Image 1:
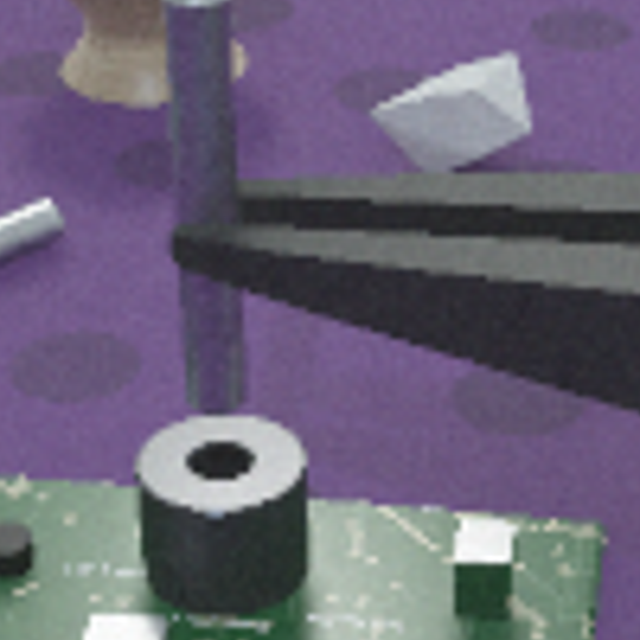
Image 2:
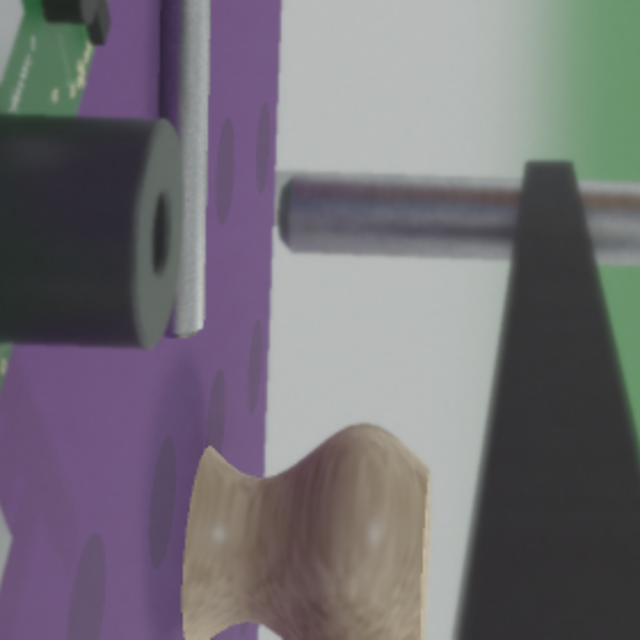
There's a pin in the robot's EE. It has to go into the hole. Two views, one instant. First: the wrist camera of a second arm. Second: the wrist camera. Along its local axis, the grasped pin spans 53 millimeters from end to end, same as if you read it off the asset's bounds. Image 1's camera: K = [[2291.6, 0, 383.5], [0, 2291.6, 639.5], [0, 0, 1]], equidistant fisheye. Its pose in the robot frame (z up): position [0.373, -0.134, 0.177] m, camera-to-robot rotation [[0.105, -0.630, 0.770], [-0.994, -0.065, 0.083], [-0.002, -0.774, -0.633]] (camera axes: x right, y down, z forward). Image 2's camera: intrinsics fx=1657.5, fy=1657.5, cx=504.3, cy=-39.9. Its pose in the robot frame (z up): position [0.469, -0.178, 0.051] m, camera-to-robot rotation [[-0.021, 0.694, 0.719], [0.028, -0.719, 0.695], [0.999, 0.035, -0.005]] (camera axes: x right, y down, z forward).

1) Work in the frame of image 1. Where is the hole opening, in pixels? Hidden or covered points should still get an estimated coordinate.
(220, 460)
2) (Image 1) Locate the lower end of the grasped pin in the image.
(217, 404)
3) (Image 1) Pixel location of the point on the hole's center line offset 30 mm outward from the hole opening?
(209, 244)
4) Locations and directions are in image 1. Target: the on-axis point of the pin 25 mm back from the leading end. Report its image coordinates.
(207, 216)
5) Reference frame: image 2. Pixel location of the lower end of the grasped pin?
(281, 212)
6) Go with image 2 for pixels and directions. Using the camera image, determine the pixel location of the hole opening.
(161, 233)
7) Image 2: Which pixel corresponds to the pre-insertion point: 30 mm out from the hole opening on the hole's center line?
(487, 244)
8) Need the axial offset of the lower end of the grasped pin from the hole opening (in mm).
11.6
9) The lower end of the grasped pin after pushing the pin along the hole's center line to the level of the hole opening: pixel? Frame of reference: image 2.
(152, 208)
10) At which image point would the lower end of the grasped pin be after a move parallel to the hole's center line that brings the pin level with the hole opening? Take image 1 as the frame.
(221, 485)
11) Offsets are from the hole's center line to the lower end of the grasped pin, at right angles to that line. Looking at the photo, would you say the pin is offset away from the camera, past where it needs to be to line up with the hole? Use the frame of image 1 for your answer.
No
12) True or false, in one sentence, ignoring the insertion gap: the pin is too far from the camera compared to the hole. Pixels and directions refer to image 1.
False, it is not too far from the camera.
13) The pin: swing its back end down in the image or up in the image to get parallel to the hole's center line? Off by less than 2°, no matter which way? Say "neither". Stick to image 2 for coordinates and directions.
neither
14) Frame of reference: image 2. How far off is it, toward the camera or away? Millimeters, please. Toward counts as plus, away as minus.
+4.9 mm
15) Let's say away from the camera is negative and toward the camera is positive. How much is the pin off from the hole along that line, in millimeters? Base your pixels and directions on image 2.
+4.9 mm
